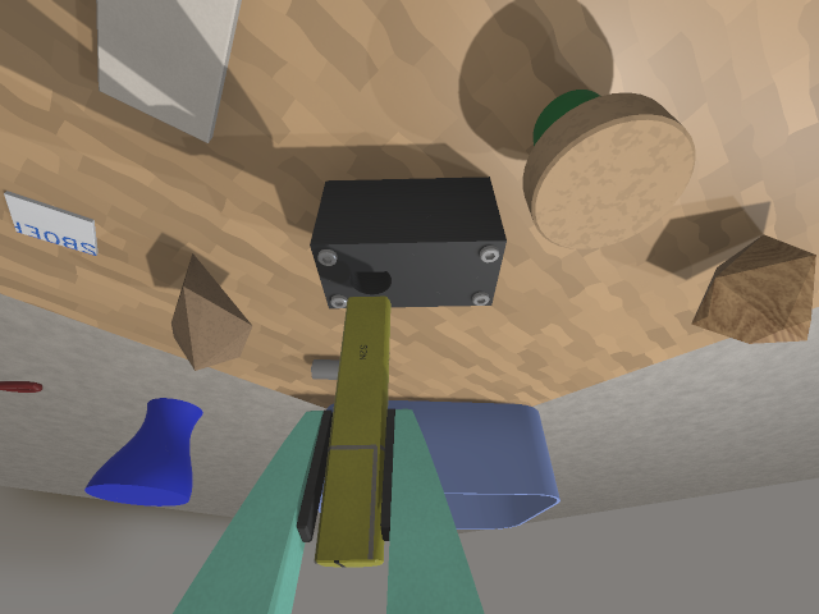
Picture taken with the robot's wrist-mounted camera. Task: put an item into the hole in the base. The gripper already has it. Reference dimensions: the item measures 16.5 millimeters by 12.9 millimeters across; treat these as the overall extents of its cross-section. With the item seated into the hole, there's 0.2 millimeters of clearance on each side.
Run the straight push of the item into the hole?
Yes. It's lined up and straight, so push it straight in.
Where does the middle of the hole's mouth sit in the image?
(370, 280)
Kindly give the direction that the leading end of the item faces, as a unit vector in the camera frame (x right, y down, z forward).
[-0.01, -0.77, 0.63]
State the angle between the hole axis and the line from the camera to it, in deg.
46 degrees
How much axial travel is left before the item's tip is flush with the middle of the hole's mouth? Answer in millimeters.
12.1 mm
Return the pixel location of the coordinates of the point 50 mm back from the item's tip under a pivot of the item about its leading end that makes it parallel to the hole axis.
(358, 435)
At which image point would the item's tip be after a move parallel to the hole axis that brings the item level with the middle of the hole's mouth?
(370, 280)
